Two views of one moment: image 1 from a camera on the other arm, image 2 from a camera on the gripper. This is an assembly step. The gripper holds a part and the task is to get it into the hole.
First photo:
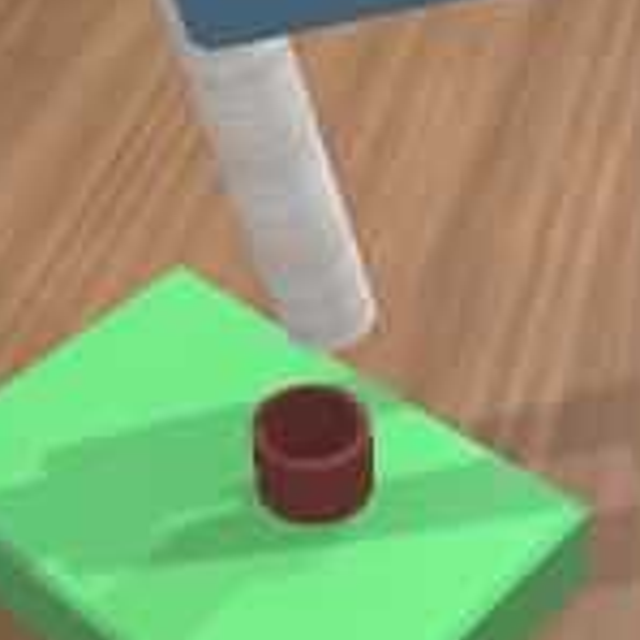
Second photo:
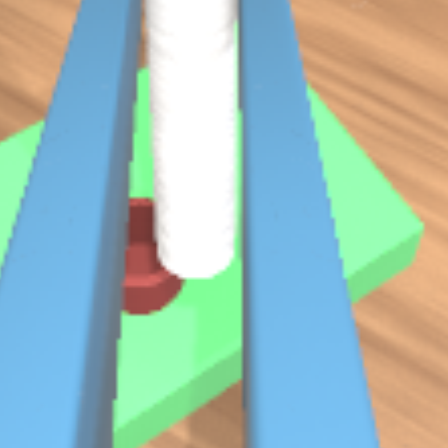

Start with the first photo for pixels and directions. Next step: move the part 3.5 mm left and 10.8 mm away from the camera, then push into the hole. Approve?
Not yet. That move goes the wrong way. Swing the part's back end 12 degrees right and 4 degrees away from the camera, pivoting on its tip. Shift the part 3.5 mm left and 10.8 mm toward the camera. Then guide it straight in.
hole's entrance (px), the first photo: (311, 423)
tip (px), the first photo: (329, 317)
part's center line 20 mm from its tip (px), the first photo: (293, 214)
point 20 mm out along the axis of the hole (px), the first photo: (303, 315)
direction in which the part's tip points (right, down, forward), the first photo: [0.22, 0.78, 0.59]
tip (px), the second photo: (195, 245)
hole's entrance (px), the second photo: (138, 240)
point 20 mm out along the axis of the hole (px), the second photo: (136, 183)
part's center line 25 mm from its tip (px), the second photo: (193, 140)
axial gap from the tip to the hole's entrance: 9.7 mm
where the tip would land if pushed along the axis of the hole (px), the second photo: (195, 271)
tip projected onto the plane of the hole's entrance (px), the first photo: (332, 367)
